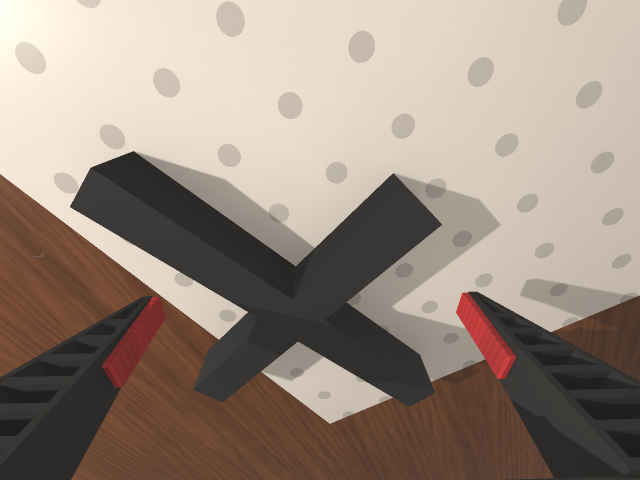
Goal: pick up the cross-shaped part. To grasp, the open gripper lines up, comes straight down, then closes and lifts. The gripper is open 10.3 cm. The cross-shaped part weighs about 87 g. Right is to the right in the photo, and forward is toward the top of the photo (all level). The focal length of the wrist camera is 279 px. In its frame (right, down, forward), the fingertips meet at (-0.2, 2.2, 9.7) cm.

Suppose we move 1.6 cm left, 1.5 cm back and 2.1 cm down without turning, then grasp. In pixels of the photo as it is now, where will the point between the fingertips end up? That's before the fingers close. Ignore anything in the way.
(277, 297)

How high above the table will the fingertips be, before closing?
0.7 cm

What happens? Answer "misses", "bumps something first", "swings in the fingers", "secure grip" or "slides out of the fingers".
secure grip

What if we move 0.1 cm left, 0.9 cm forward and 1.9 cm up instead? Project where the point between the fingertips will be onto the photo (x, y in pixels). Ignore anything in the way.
(308, 327)

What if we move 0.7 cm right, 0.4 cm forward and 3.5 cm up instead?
(341, 395)

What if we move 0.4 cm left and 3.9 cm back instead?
(303, 375)
